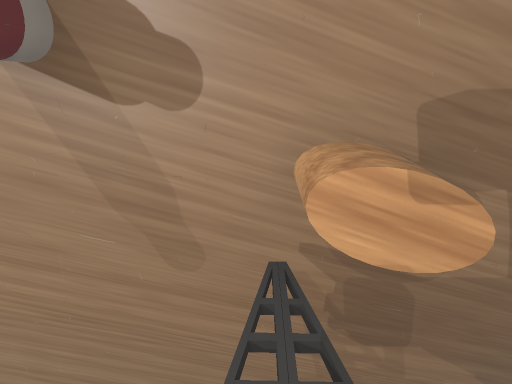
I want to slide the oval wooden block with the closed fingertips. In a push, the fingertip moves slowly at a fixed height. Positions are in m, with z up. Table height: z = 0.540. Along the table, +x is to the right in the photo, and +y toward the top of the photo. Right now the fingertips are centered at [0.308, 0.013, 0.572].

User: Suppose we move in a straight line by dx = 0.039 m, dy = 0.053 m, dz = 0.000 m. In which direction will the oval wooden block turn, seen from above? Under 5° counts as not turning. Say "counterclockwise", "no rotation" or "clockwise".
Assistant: clockwise

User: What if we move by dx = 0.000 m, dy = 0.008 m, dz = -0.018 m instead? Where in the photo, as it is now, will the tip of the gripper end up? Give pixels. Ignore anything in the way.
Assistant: [275, 235]

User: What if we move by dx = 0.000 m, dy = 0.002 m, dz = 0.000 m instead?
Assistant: [277, 264]
